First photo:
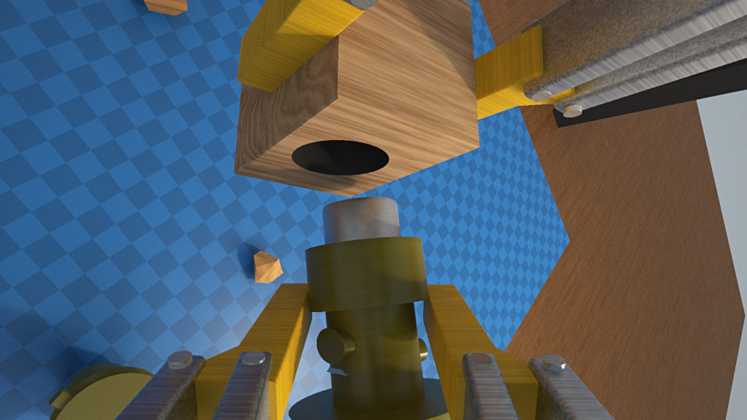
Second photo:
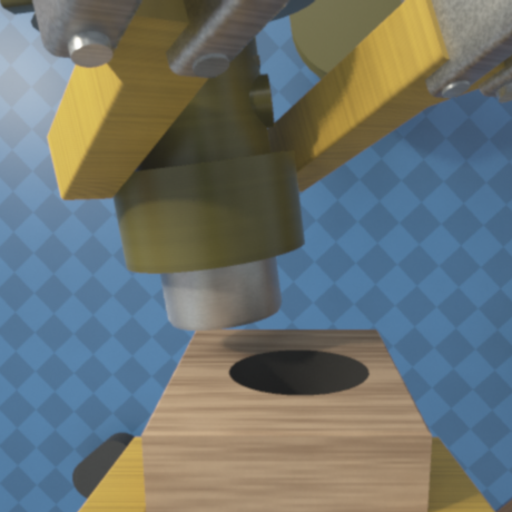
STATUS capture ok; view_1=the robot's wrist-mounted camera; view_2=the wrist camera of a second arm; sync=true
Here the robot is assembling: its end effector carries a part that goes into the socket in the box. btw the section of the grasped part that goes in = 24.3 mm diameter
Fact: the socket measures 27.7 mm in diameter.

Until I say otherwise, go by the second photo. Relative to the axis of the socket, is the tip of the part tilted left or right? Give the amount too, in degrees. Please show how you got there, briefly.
Tip at [226, 314]
30 mm back along its center line: [203, 171]
If it were straight, that would be at [222, 169]
The difference has a component of 18.9 px left
At about 4.99 px/mm, that's 18.9 / 4.99 = 3.8 mm
Its tail end leans asin(3.8 / 30) = 7° that way, so its tip points right
Answer: right, 7°
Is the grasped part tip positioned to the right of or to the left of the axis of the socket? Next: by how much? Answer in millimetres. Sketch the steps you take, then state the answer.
Tip at [226, 314], socket at [298, 370]
Gap along the axis ≈ 8.4 mm
Pushed straight in, it lands at [227, 352]
Its miss has a component of 71.4 px left
Scale that way ≈ 4.84 px/mm
Offset = 71.4 / 4.84 = 14.8 mm
Answer: left, 14.8 mm
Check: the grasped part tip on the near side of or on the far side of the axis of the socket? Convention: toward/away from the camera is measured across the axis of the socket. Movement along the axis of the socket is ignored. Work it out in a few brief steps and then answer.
The second photo: tip at [226, 314], socket at [298, 370]
The first photo: tip at [359, 205], socket at [340, 159]
Let g be the gap along the axis, d the offset away from the second photo's camera, and s the offset to the right in the second photo
s ≈ -14.8 mm
In the second photo it looks 11.8 mm out along the axis: 0.95 g + 0.32 d + 0.02 s = 11.8
In the first photo it looks 6.3 mm across the axis (right is positive): -0.5 d - 0.86 s = 6.3
Solving: g = 8.4 mm, d = 12.9 mm
Answer: far side
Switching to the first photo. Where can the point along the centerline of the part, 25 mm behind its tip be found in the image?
[367, 283]
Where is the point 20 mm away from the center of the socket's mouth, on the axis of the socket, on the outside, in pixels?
[339, 228]
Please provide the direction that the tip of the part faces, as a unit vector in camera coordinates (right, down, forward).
[-0.10, -0.98, 0.18]
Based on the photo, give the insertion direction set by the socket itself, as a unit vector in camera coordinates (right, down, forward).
[0.00, -0.97, 0.25]
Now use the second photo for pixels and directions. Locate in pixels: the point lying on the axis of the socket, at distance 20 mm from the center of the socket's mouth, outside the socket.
[299, 270]
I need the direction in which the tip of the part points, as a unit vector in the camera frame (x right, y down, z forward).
[0.13, 0.96, 0.26]
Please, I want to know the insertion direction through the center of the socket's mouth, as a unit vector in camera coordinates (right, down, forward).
[0.00, 0.97, 0.25]
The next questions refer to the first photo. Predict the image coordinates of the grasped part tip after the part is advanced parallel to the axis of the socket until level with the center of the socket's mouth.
[359, 180]
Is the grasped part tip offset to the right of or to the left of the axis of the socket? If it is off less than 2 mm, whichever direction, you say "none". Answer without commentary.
right
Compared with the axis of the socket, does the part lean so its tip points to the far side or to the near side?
near side
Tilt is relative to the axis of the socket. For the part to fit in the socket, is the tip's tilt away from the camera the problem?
No
